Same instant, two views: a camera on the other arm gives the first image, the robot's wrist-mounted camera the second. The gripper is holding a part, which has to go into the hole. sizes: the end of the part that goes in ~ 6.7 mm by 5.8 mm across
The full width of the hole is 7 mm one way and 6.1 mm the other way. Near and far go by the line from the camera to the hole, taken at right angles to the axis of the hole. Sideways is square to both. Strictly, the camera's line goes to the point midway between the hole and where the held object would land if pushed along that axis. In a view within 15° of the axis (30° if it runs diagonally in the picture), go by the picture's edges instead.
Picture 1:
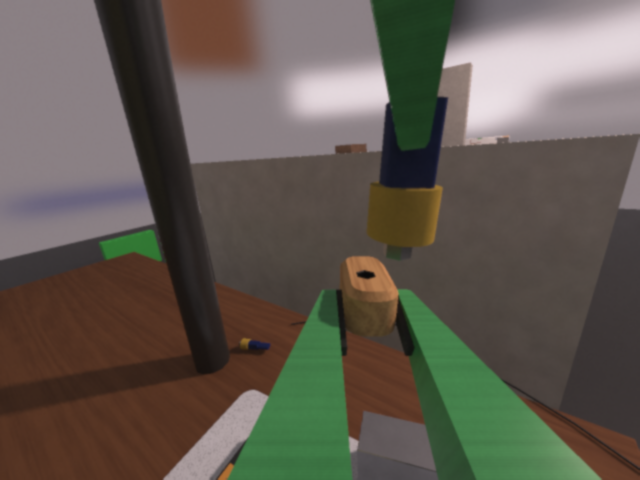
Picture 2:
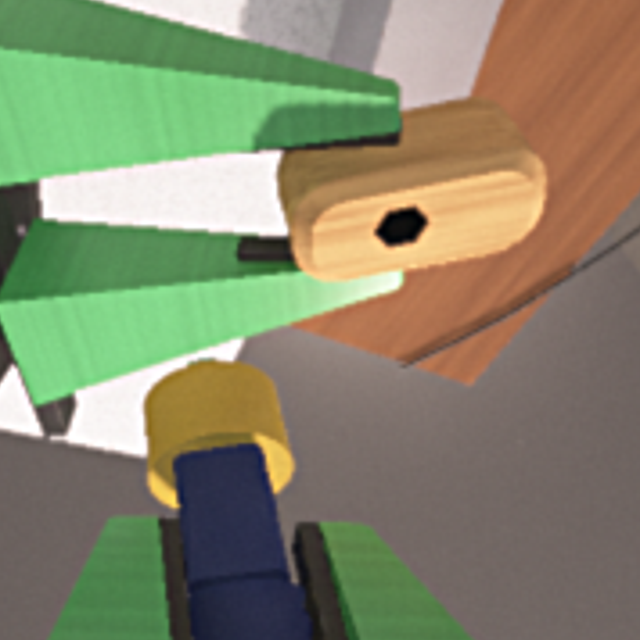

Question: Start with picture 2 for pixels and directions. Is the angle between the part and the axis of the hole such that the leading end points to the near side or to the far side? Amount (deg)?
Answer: near side, 0.9 degrees

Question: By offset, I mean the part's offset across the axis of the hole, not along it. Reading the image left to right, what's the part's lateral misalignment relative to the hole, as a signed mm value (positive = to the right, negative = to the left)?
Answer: -30.0 mm

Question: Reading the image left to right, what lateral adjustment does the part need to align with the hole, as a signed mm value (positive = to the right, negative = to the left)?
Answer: +30.0 mm

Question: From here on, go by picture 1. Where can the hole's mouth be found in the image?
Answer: (365, 274)

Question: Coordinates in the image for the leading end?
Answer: (396, 255)

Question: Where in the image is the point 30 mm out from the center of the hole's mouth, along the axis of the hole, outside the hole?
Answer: (370, 193)

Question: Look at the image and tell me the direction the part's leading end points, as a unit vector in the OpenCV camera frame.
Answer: [-0.01, 0.95, 0.32]

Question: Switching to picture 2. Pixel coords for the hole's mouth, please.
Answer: (401, 227)

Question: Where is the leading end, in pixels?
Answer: (203, 372)

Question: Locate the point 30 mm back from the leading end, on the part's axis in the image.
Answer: (237, 576)

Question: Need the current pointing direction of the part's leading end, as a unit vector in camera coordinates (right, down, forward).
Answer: [-0.03, -0.68, 0.73]

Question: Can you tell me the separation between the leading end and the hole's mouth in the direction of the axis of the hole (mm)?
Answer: 20.0 mm

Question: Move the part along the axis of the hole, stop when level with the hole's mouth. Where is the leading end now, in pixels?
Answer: (188, 275)

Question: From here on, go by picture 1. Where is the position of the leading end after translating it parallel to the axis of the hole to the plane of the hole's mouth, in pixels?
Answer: (389, 326)

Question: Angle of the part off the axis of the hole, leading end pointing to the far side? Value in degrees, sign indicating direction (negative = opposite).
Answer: -0.4
